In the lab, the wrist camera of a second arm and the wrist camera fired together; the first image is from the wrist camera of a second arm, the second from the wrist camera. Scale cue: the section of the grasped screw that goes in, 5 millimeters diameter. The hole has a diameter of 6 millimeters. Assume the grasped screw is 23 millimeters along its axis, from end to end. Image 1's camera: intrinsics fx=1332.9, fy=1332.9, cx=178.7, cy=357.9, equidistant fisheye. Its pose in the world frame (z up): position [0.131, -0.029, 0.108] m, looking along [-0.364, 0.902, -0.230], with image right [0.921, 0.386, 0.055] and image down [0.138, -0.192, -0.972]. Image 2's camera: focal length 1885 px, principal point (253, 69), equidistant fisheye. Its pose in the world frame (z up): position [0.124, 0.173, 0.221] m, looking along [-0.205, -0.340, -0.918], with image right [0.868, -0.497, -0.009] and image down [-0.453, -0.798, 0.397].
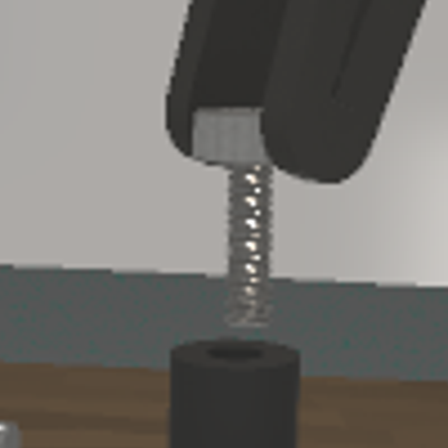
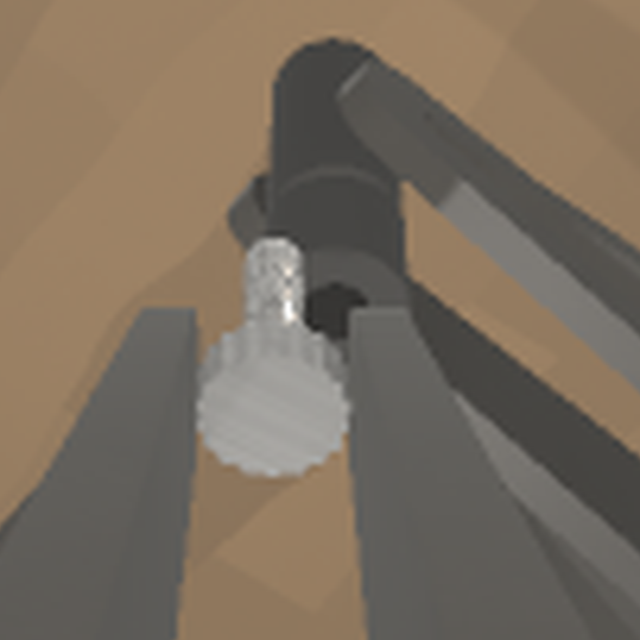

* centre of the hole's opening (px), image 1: (235, 353)
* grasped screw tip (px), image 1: (248, 322)
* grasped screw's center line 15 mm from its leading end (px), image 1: (250, 184)
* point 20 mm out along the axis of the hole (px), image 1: (239, 157)
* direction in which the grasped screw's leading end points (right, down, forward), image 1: [-0.01, 0.96, 0.26]
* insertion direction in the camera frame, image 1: [-0.01, 0.97, 0.23]
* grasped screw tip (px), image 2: (274, 260)
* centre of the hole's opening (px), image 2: (335, 311)
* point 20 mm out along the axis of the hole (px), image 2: (335, 445)
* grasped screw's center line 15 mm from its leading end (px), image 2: (273, 360)
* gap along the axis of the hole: 0.0016 m
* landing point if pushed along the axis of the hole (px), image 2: (274, 250)
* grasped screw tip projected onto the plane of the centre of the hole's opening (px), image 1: (247, 336)
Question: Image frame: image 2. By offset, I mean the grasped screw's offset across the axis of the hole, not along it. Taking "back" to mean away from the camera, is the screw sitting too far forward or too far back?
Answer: too far forward
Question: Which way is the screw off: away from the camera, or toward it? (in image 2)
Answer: toward
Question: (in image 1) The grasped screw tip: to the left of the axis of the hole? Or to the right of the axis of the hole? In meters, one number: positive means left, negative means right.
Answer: -0.0013
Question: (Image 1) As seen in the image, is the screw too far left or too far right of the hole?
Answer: Too far right
